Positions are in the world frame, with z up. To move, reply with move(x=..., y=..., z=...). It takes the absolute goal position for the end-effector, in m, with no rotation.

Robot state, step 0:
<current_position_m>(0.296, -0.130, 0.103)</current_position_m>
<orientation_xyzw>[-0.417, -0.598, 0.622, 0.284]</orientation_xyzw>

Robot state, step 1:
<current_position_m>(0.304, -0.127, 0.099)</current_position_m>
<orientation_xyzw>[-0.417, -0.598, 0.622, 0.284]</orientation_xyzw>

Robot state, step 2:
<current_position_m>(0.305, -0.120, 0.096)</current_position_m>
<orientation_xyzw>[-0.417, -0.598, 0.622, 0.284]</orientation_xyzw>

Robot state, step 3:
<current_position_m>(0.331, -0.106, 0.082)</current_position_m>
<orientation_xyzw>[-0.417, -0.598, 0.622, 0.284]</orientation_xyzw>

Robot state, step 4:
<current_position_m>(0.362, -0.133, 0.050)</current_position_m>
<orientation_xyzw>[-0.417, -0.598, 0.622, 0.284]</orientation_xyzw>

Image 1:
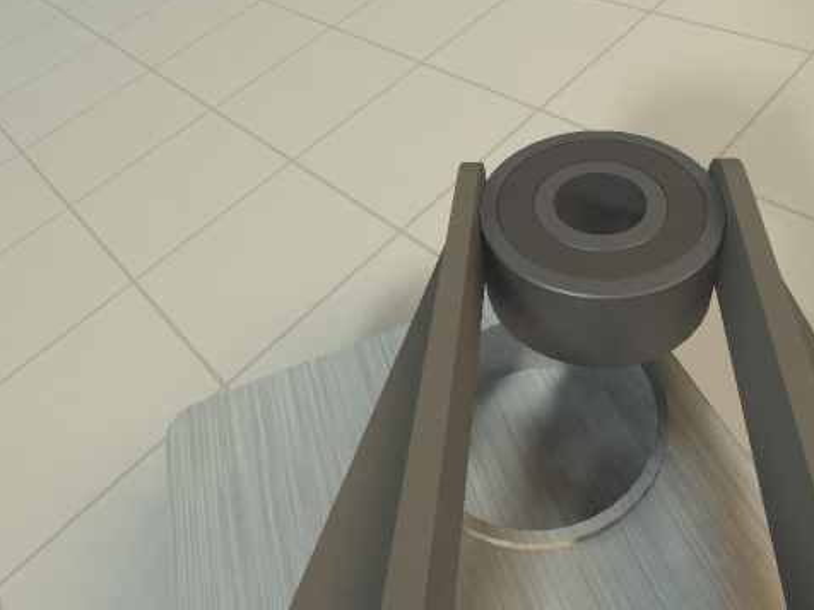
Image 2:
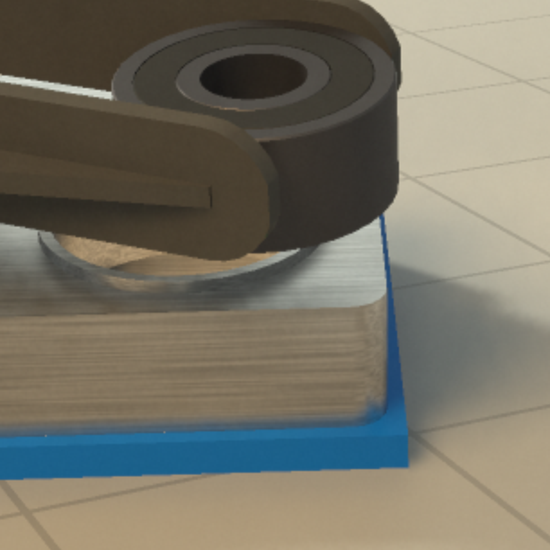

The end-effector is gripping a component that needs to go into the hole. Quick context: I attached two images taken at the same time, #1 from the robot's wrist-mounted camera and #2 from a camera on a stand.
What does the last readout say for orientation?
[-0.417, -0.598, 0.622, 0.284]
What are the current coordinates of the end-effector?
(0.362, -0.133, 0.050)
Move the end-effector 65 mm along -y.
move(x=0.362, y=-0.198, z=0.050)
